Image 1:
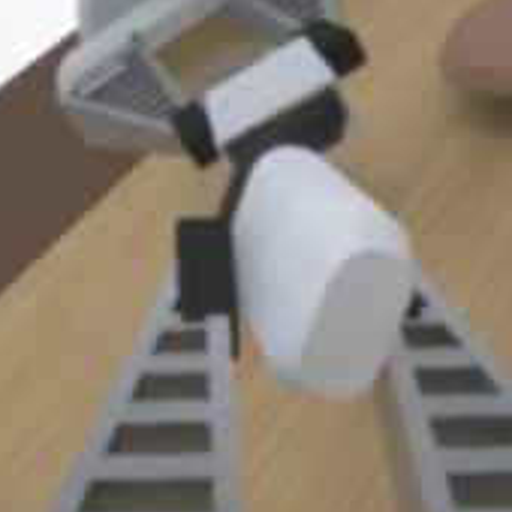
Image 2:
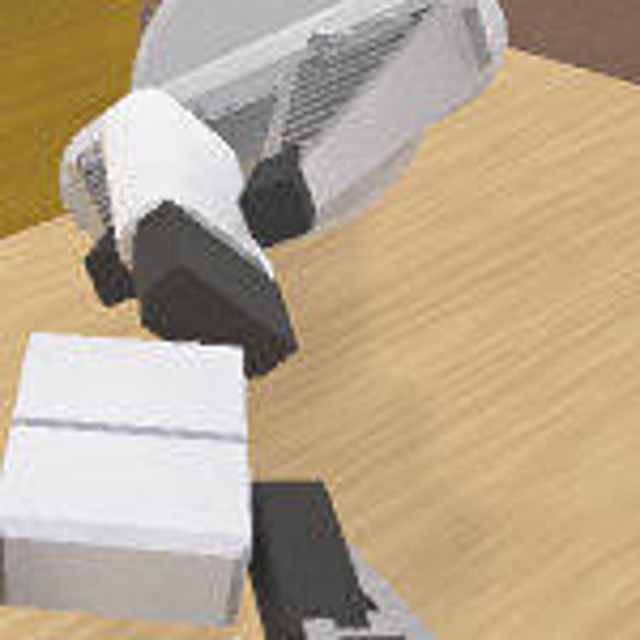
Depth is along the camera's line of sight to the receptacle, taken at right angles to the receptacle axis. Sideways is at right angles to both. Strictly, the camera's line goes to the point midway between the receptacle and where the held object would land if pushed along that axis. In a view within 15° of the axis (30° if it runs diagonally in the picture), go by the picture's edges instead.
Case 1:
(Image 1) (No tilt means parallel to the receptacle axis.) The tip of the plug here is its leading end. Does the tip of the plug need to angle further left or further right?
Further right
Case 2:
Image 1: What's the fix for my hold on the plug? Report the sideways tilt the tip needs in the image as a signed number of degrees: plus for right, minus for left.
8°
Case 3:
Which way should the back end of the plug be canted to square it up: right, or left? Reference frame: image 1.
It should be canted left.
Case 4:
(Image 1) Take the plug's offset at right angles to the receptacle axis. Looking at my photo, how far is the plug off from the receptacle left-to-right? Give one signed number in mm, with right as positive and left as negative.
-10.3 mm
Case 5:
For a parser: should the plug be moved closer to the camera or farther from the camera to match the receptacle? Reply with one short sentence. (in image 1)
It should be moved closer to the camera.
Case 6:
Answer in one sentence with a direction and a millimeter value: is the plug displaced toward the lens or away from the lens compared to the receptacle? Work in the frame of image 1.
It is displaced 1.7 mm away from the lens.
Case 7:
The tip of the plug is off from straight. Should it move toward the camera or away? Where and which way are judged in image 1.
toward
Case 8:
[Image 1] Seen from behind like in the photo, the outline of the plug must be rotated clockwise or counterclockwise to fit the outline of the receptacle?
clockwise
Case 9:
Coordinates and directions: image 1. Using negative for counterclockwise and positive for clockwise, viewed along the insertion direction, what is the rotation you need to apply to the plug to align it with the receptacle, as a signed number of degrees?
+39°
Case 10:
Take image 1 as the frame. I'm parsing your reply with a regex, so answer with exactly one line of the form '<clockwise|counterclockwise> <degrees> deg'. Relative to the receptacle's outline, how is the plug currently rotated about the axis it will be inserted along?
counterclockwise 39 deg
